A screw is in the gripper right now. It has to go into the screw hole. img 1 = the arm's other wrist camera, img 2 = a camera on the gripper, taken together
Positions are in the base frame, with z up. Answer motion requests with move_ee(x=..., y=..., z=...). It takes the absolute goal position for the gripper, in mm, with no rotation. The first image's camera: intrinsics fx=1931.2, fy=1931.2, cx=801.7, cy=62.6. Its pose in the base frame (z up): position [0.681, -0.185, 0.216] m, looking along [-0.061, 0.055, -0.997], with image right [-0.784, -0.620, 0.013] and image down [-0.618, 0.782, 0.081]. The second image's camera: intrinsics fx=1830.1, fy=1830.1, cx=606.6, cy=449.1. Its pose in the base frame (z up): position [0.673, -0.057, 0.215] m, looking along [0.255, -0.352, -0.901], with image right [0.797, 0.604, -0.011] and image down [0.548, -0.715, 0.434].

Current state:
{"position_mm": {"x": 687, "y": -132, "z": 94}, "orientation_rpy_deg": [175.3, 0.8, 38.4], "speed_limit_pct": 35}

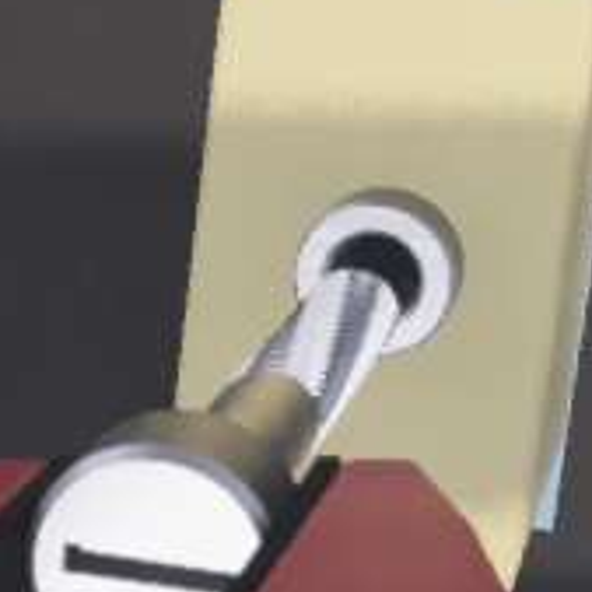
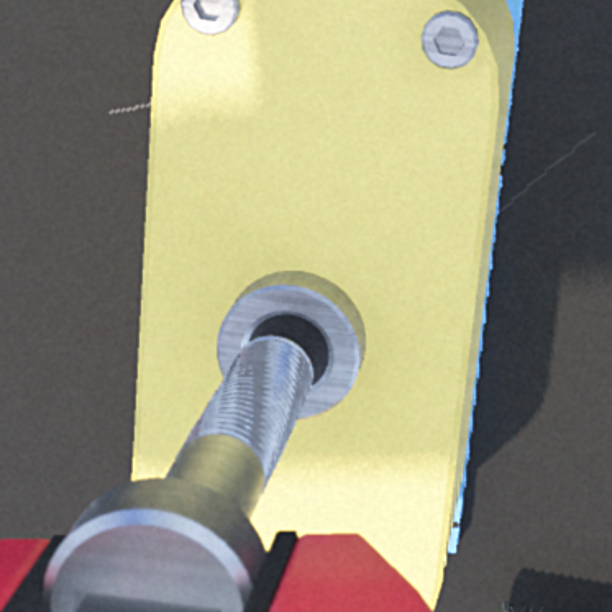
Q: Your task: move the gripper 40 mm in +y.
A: move_ee(x=687, y=-92, z=94)
